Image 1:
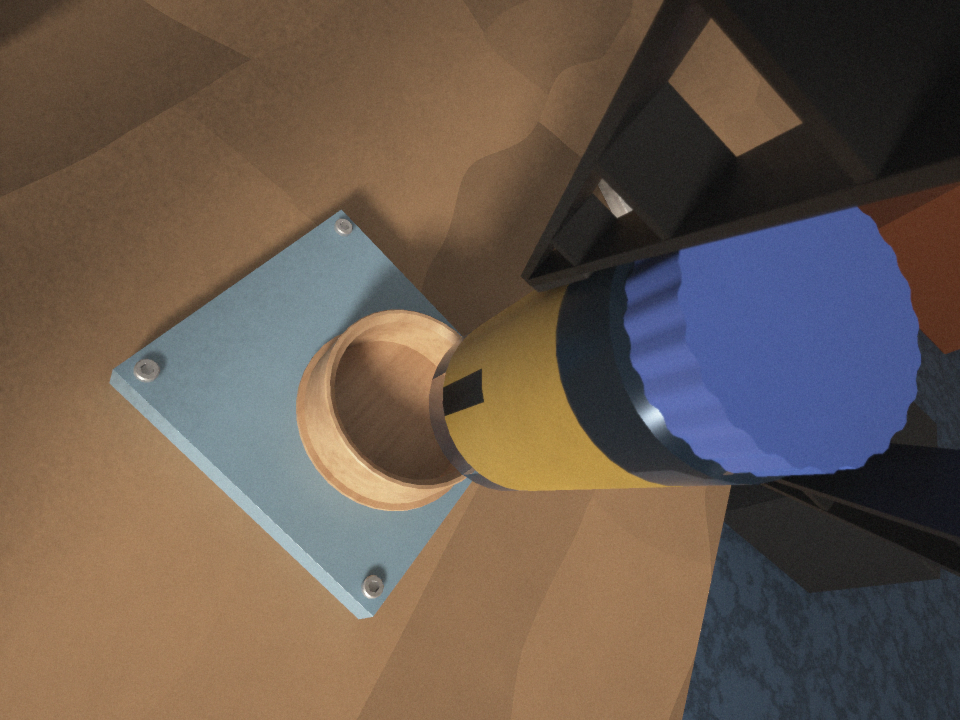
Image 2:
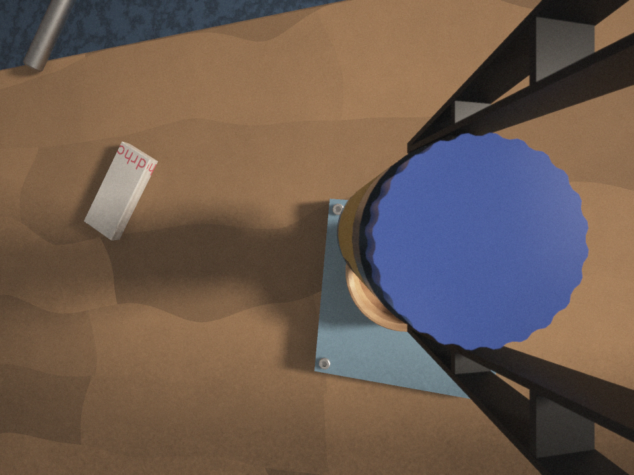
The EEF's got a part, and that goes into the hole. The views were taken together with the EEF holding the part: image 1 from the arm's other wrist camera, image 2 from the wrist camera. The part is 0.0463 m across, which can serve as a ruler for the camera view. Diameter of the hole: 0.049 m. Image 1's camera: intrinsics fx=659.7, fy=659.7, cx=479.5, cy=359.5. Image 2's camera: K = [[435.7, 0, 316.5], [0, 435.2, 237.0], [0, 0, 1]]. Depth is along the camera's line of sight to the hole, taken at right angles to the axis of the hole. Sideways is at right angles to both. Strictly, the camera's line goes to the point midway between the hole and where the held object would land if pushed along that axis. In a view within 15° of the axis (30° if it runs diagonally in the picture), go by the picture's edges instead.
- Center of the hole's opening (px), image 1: [417, 395]
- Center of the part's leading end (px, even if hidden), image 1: [505, 407]
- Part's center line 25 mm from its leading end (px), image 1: [546, 394]
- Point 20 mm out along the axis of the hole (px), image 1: [450, 370]
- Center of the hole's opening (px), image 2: [402, 273]
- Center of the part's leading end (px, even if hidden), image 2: [388, 232]
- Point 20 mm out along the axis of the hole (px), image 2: [399, 277]
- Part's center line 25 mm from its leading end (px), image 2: [400, 234]
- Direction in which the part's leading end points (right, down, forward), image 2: [-0.01, -0.03, 1.00]
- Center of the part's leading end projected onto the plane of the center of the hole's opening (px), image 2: [392, 233]
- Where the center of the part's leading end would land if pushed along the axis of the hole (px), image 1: [473, 425]
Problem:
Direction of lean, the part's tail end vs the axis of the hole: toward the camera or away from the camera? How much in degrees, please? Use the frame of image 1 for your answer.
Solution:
15° toward
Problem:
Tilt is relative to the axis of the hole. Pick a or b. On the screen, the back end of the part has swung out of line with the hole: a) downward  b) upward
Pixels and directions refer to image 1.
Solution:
a
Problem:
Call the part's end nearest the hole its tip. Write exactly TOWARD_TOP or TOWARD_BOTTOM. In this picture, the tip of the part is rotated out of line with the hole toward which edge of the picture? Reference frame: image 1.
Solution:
TOWARD_TOP
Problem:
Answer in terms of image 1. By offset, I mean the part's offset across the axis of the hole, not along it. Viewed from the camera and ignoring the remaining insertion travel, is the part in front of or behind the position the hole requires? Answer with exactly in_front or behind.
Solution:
behind
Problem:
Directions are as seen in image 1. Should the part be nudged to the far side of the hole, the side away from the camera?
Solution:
No
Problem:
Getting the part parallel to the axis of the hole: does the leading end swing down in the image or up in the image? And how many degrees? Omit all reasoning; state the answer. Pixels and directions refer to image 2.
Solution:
1° down
